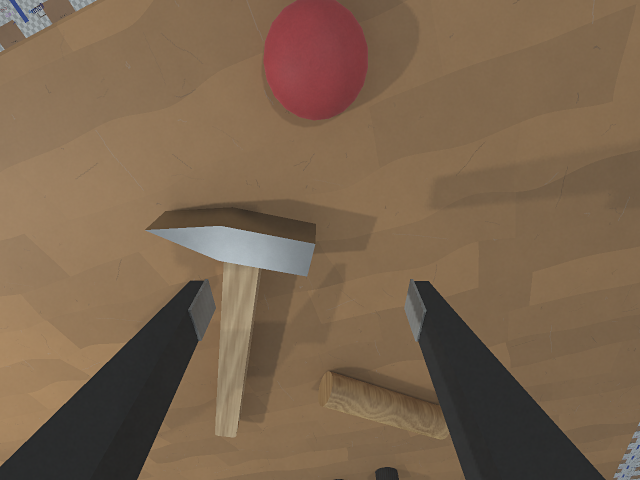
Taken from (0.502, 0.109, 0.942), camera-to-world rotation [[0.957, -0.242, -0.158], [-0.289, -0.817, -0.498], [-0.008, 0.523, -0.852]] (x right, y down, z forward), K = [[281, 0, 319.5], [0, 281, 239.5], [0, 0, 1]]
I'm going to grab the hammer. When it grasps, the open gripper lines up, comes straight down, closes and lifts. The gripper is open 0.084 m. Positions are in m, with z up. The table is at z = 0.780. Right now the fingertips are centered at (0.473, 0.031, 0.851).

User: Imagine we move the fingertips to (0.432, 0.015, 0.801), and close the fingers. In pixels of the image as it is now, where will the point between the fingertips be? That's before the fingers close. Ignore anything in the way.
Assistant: (258, 271)

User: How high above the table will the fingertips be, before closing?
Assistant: 0.021 m

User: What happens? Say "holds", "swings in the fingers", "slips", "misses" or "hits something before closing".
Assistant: slips

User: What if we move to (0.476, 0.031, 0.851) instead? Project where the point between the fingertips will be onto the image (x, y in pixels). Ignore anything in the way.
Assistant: (317, 292)

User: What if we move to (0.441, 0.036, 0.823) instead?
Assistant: (250, 263)

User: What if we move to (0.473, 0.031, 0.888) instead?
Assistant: (304, 375)

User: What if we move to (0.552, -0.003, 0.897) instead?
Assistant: (582, 420)
